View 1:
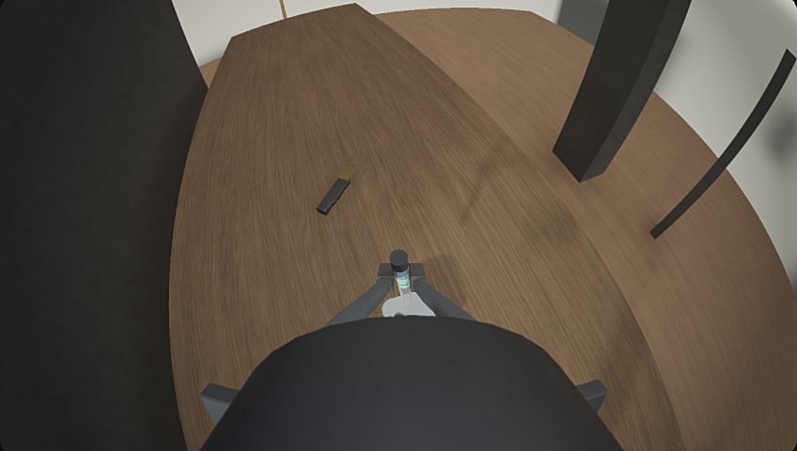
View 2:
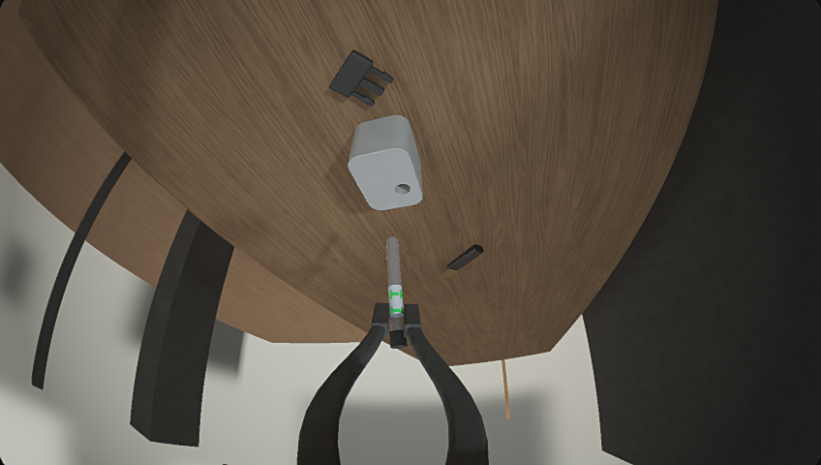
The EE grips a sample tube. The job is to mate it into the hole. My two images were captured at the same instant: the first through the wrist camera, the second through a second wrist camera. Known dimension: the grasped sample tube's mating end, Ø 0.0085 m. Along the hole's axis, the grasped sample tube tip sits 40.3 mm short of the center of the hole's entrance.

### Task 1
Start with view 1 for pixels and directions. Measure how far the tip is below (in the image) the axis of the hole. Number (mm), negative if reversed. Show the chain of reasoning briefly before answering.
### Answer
Tip at (407, 299), hole at (399, 318)
Gap along the axis ≈ 40.3 mm
Pushed straight in, it lands at (407, 311)
Its miss has a component of 6.0 px toward the top of the picture
Scale that way ≈ 1.03 px/mm
Offset = 6.0 / 1.03 = 5.8 mm
Final answer: -5.8
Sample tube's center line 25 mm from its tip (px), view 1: (405, 288)
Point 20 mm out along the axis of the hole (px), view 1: (398, 312)
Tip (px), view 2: (392, 237)
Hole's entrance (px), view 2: (402, 189)
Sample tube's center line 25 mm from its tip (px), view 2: (393, 269)
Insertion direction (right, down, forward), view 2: [-0.02, -0.83, 0.56]
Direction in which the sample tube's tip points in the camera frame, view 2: [-0.08, -0.83, 0.55]
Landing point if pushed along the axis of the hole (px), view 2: (393, 194)
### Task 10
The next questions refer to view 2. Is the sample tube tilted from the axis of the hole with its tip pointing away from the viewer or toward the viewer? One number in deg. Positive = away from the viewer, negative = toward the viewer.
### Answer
0
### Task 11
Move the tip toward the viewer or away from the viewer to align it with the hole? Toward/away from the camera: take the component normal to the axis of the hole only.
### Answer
Toward
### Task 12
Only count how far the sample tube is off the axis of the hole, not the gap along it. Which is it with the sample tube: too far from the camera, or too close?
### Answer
Too far from the camera, 5.8 mm.
